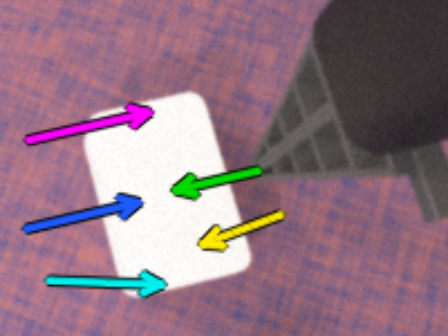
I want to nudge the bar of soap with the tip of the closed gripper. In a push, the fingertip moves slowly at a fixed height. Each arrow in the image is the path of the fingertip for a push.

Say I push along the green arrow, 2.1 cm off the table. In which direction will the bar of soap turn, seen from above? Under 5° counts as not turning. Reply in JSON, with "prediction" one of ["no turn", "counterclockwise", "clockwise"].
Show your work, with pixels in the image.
The push goes from [258, 170] to [176, 190].
In the image, it goes mostly left.
The center of mass is at [162, 196]. Projected to the push's height, it's at [165, 192].
The push's line passes through the center of mass.
Pushing left, through the center of mass, slides it with almost no turn.
Answer: {"prediction": "no turn"}
